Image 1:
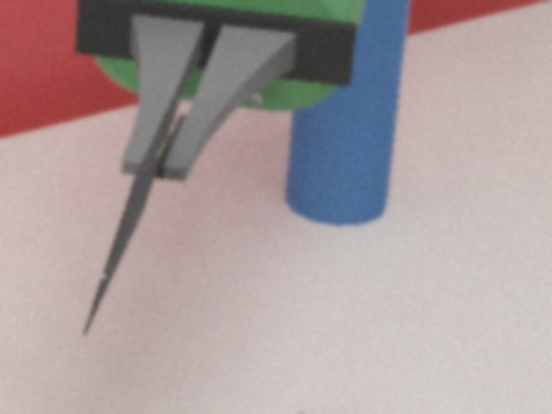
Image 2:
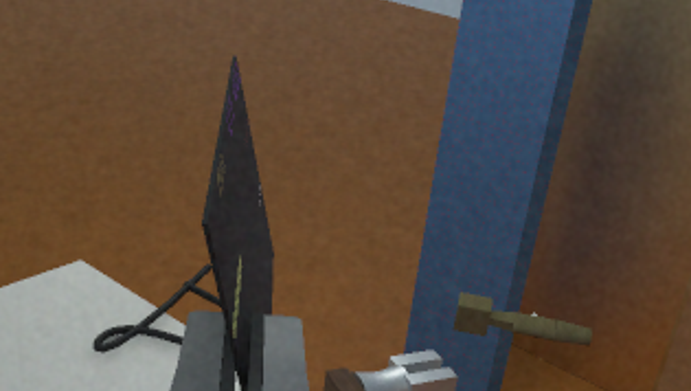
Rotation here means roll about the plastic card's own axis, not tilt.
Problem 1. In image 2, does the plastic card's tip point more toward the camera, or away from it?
Away

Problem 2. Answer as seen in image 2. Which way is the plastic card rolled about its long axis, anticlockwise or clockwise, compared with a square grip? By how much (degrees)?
13.3° anticlockwise

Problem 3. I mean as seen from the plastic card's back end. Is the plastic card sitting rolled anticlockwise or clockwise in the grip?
Anticlockwise

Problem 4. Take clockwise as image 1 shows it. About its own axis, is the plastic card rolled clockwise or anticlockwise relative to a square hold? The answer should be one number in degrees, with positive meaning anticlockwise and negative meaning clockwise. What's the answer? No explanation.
-13.3

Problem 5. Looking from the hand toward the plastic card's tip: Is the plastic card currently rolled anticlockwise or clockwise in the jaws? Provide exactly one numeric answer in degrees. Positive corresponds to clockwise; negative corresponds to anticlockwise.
-13.3
